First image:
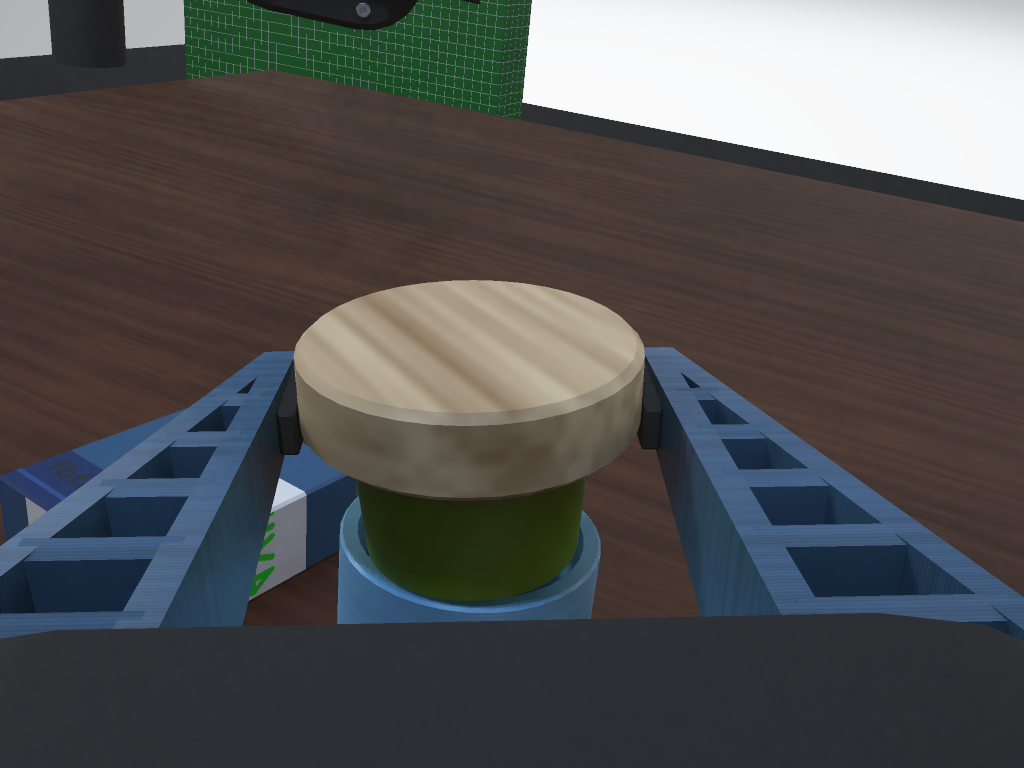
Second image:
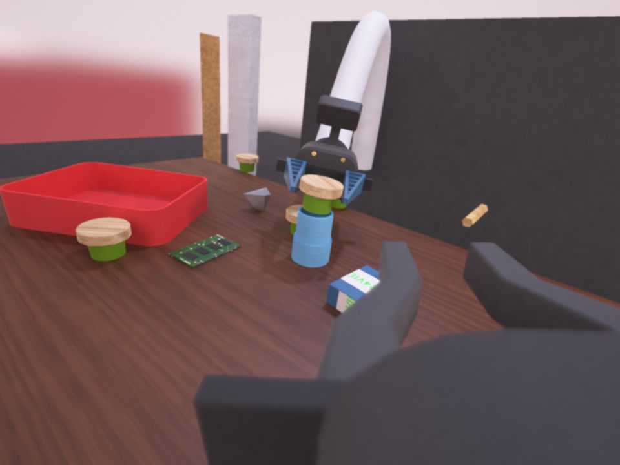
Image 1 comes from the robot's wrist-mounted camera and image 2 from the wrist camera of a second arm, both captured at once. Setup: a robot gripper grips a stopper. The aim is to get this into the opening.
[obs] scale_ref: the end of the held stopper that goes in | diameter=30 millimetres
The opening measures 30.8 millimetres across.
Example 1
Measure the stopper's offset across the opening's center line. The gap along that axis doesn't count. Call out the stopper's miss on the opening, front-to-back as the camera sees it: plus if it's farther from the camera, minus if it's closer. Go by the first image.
-3.6 mm

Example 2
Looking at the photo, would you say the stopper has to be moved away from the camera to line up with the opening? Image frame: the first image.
Yes

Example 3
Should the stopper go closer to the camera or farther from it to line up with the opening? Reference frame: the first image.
Farther

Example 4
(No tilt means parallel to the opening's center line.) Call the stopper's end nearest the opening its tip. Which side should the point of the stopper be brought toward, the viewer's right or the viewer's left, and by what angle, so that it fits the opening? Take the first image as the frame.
The viewer's left, 5°
